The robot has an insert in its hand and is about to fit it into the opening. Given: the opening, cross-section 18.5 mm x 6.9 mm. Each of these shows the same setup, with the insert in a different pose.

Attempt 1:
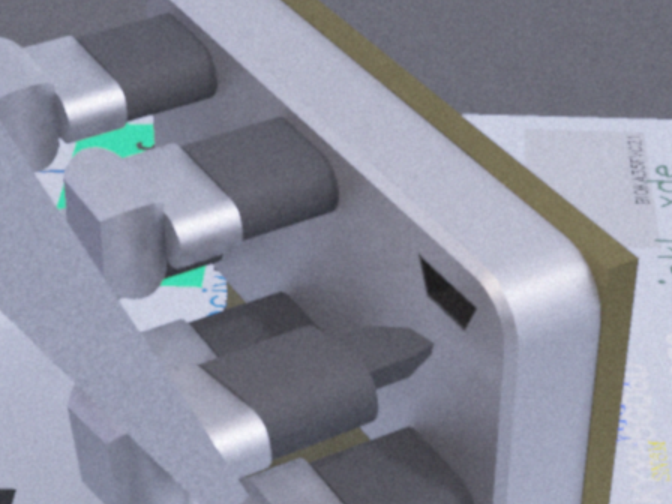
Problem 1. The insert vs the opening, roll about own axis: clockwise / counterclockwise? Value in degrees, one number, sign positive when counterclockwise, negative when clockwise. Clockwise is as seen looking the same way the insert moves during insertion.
13
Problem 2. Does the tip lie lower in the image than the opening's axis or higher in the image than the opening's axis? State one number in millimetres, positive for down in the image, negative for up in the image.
6.3

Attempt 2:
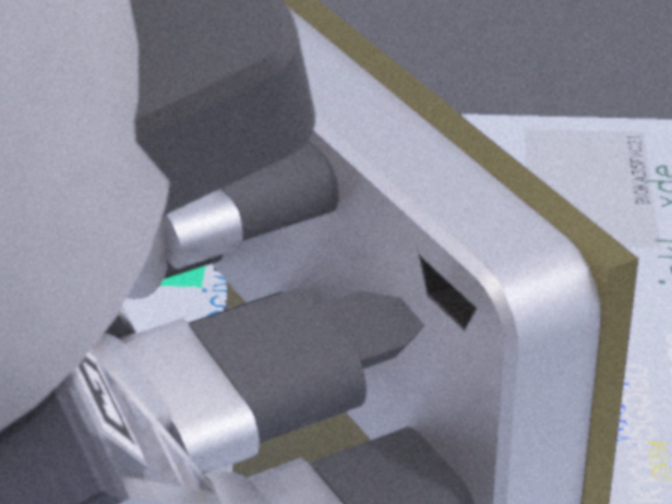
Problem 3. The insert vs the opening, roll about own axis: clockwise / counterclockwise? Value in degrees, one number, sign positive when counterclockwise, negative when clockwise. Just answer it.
-6
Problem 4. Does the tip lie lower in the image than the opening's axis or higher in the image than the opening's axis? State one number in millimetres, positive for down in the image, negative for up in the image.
1.4

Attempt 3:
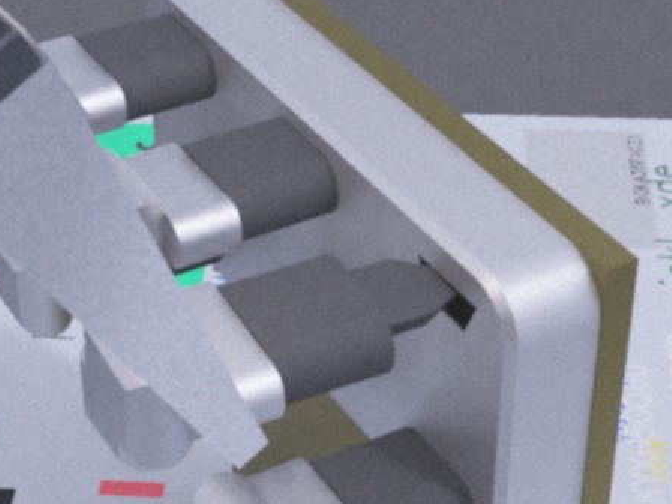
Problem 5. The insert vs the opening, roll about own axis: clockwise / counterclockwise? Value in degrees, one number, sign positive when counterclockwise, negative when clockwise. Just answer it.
-6
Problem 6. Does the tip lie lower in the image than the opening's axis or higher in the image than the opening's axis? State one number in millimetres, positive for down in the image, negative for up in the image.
-2.1

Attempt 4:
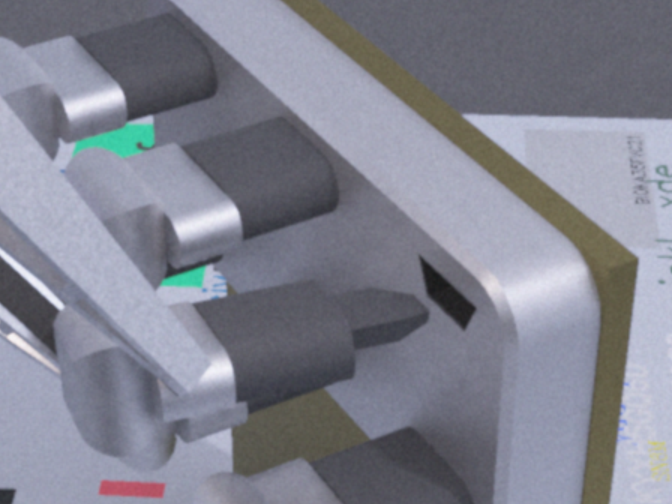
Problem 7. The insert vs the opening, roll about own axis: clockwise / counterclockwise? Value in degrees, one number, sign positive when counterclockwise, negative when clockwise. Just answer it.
13
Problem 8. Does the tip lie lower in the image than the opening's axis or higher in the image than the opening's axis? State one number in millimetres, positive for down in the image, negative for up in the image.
0.7

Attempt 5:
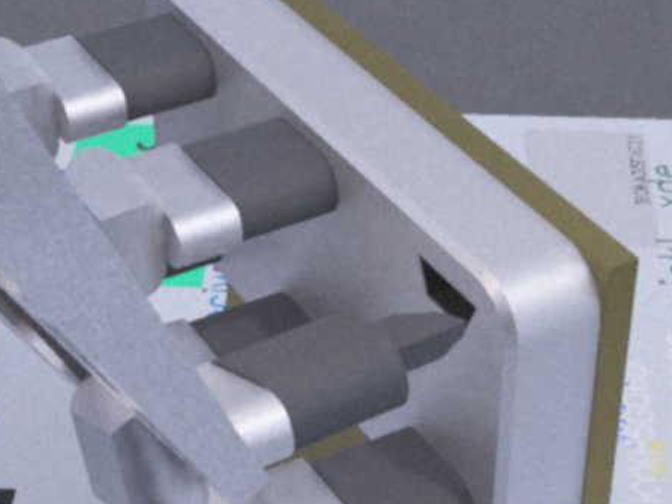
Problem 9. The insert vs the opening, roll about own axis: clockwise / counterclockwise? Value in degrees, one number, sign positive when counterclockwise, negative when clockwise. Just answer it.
22
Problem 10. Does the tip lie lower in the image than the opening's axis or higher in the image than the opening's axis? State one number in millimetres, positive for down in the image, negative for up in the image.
4.9

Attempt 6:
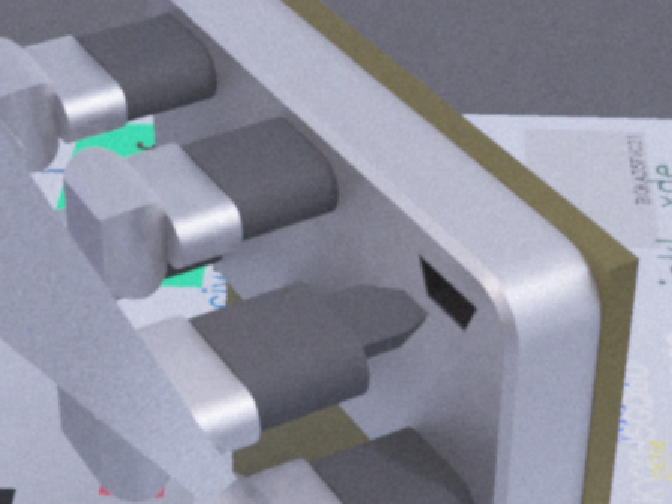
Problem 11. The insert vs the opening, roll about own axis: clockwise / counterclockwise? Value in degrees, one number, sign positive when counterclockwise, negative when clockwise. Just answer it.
0
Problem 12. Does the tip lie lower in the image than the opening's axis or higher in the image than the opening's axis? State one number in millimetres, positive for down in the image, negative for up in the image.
0.0
